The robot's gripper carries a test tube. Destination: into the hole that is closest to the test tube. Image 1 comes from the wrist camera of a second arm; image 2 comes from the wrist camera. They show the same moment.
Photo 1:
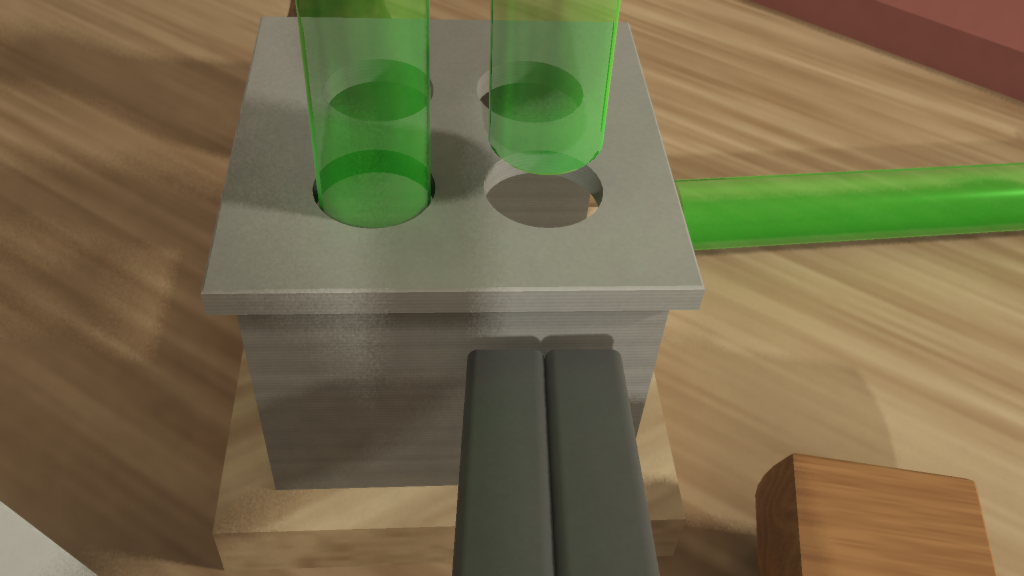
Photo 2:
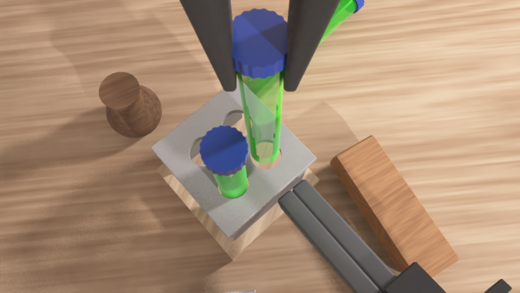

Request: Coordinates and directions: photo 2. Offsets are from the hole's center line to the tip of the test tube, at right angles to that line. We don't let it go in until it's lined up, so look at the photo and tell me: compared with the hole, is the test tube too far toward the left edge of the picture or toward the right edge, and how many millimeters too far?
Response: Toward the left edge, 1 mm

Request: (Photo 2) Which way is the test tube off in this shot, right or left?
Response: It's off to the left.
